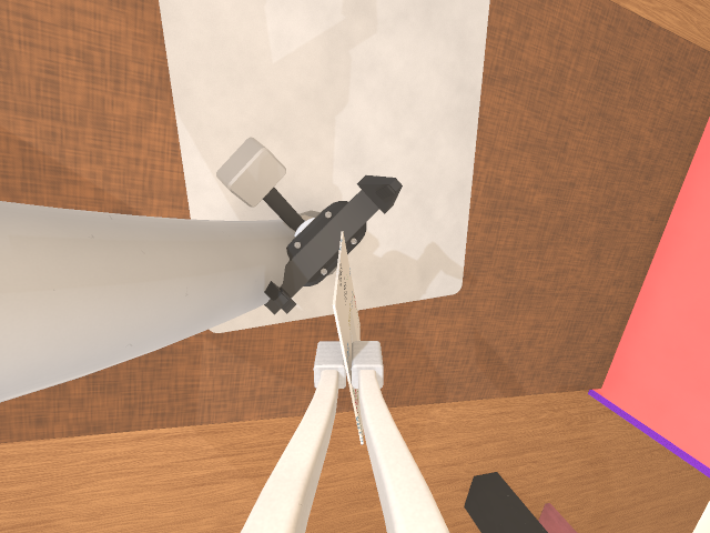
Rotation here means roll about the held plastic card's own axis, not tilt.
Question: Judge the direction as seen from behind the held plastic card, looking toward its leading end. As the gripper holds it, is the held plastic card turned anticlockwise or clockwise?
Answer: anticlockwise
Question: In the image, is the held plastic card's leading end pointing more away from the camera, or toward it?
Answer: away
